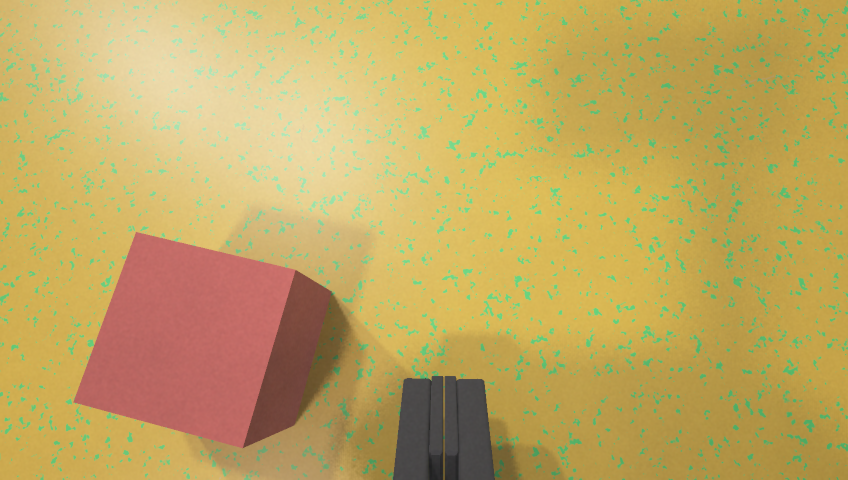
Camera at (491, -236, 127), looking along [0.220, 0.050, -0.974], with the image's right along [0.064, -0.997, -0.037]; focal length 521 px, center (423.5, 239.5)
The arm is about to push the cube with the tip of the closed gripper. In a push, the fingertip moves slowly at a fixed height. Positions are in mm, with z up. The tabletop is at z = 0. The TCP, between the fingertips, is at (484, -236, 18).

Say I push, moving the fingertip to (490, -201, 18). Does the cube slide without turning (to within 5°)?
Yes.

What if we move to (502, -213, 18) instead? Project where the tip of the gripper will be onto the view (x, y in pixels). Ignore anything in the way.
(340, 297)

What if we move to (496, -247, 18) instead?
(496, 338)

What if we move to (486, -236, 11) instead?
(444, 381)
